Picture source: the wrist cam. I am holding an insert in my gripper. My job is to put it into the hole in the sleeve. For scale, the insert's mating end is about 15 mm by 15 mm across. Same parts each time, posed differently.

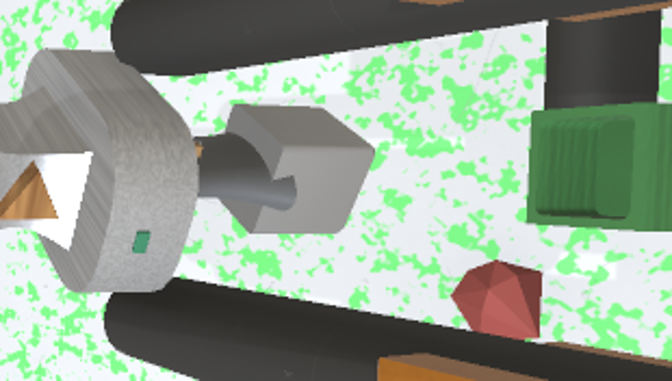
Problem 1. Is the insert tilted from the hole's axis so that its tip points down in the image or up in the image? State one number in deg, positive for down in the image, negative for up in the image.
+0.1
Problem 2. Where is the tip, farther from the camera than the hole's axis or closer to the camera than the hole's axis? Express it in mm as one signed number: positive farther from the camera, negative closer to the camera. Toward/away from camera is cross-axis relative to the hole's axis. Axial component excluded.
+8.3

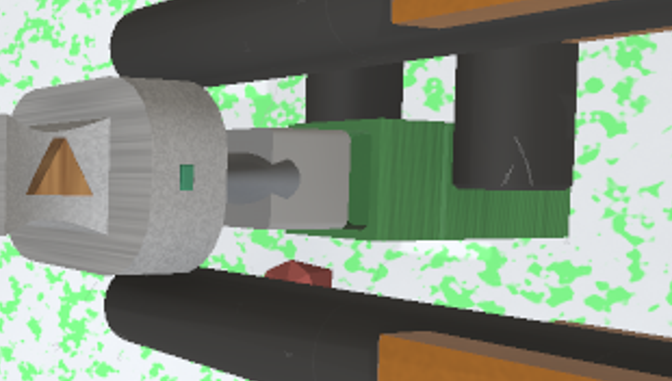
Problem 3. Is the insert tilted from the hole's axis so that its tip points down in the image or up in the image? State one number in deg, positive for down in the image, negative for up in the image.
0.0
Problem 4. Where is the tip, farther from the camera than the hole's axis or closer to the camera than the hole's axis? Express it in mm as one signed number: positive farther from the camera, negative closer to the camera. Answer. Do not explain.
0.0
